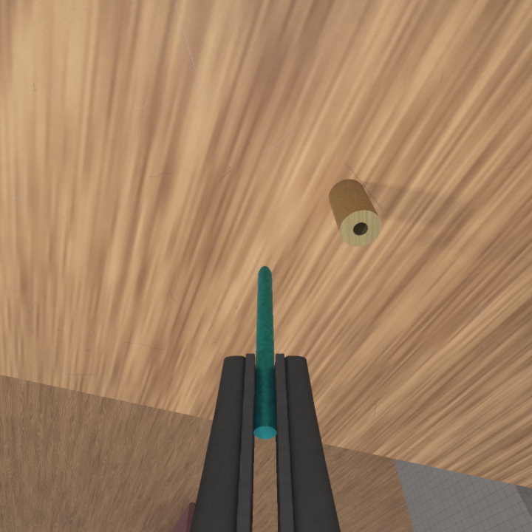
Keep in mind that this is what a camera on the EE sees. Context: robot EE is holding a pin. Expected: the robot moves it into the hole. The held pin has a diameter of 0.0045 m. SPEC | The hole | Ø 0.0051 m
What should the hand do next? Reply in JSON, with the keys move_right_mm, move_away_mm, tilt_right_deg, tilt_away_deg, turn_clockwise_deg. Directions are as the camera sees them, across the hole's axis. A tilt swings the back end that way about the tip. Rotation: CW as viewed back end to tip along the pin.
{"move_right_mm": 33.5, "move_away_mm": 0.4, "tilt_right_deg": -1, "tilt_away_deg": 2, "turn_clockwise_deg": 0}
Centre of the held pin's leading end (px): (264, 269)
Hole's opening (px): (360, 229)
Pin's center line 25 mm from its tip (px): (264, 322)
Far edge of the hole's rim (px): (361, 235)
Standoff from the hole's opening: 13.0 mm
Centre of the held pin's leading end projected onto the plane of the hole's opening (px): (264, 247)
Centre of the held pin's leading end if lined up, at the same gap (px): (369, 250)
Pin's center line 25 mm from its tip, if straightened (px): (264, 325)
